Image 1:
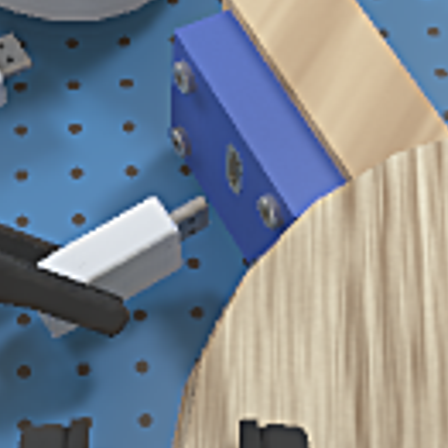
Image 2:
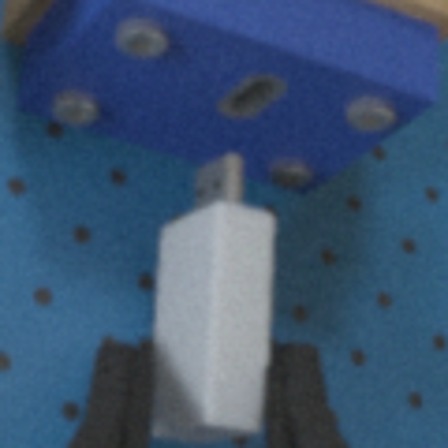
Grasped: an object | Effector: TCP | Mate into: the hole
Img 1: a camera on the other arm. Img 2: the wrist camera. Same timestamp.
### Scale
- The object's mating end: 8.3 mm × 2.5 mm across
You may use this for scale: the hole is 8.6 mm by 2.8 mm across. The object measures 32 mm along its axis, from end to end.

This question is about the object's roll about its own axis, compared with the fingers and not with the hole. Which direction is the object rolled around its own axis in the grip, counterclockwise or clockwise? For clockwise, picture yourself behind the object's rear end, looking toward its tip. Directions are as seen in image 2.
Clockwise
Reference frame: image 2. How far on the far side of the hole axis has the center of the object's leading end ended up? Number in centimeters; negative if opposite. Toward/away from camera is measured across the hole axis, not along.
0.73
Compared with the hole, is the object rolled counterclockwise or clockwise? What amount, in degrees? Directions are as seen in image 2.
Clockwise, 2°
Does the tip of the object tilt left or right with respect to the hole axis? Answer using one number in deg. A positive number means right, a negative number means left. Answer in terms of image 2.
-1
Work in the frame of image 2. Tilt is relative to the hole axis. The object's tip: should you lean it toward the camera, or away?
away
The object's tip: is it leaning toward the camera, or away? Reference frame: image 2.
toward
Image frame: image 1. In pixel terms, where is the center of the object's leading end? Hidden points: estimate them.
[205, 210]
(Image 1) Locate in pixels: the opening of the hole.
[233, 168]
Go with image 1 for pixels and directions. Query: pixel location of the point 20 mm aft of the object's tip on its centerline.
[101, 271]
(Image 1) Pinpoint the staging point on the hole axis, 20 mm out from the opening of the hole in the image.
[122, 215]
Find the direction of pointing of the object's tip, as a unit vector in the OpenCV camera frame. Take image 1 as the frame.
[0.85, -0.49, 0.18]
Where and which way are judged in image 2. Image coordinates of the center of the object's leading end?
[220, 163]
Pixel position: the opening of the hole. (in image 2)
[251, 96]
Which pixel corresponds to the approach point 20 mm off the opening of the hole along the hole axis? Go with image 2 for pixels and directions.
[242, 257]
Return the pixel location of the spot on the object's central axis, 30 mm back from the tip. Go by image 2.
[206, 419]
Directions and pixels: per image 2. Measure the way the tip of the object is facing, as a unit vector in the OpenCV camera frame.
[0.05, -0.95, 0.30]
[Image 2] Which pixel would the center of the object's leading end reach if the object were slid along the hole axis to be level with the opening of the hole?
[222, 126]
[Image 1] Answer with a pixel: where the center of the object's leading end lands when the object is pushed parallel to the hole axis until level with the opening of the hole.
[232, 199]
